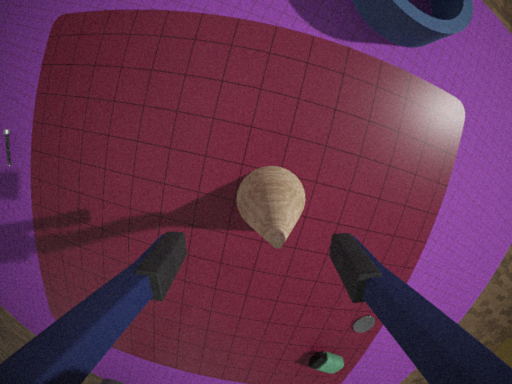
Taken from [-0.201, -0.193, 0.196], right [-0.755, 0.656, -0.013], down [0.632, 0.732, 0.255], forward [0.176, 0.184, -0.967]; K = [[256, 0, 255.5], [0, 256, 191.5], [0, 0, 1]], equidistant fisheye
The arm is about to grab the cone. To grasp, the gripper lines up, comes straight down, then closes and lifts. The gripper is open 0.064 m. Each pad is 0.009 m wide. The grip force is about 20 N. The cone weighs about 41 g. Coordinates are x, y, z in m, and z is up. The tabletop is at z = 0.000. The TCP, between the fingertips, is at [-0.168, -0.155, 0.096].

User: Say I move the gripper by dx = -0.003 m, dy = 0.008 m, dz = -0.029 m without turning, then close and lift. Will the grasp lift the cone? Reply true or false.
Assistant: true

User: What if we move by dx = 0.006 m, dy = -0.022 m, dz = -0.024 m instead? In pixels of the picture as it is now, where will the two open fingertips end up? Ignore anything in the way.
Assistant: [162, 201] and [283, 202]

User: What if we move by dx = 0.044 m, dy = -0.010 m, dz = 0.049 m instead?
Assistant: [70, 338] and [234, 370]

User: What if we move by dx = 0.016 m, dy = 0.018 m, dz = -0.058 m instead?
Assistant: [210, 238] and [304, 239]
